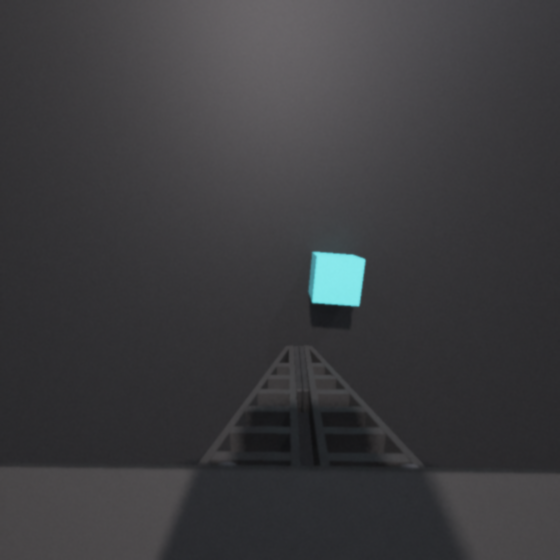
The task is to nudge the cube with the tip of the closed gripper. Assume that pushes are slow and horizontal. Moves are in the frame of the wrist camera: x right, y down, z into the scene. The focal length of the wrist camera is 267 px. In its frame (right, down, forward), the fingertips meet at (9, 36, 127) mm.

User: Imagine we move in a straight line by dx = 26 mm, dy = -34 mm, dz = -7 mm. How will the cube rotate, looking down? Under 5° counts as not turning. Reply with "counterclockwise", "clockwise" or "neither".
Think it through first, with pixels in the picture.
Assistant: The push goes from (298, 355) to (357, 284).
In the picture, it goes mostly up.
The center of mass is at (334, 277).
The push's line passes right of the center of mass.
Pushing up, right of the center of mass, turns it counterclockwise.
Answer: counterclockwise
